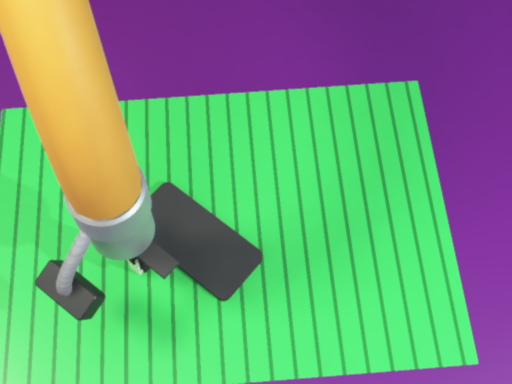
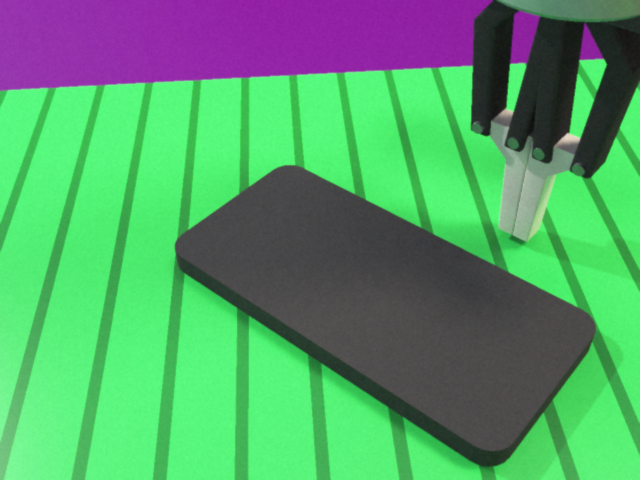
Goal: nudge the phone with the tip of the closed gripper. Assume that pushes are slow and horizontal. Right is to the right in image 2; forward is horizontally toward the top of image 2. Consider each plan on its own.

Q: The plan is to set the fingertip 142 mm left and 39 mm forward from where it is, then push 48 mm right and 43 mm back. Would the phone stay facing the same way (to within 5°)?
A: Yes.

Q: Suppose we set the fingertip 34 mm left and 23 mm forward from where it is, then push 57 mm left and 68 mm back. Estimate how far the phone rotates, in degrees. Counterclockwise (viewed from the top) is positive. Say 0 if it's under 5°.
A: 35

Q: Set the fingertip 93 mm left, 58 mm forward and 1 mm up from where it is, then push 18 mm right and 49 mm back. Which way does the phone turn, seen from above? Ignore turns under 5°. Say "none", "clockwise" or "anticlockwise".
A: anticlockwise

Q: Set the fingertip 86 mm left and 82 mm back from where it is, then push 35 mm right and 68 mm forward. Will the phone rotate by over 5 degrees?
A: No

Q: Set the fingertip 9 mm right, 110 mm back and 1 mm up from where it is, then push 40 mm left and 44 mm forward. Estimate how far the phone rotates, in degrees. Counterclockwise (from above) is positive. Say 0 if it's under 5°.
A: 0

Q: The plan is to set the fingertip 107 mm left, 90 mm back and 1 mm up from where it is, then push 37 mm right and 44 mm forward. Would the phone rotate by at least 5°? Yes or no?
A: No
